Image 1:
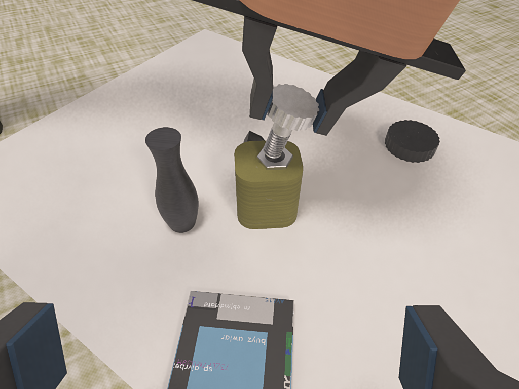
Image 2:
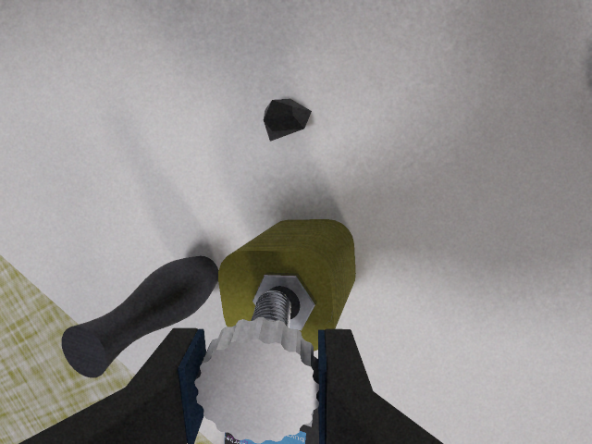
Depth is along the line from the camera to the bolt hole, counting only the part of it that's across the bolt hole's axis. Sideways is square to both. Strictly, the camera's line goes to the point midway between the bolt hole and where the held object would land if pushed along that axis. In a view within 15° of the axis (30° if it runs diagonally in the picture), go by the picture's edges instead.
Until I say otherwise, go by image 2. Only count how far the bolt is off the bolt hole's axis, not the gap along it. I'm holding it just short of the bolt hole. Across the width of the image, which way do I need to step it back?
To the right.
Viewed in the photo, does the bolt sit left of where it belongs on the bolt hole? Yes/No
Yes
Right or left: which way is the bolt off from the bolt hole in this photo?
It's off to the left.
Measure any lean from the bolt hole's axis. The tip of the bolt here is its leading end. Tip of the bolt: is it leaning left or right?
Left.
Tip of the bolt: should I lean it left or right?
Right.
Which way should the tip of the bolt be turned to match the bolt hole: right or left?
Right
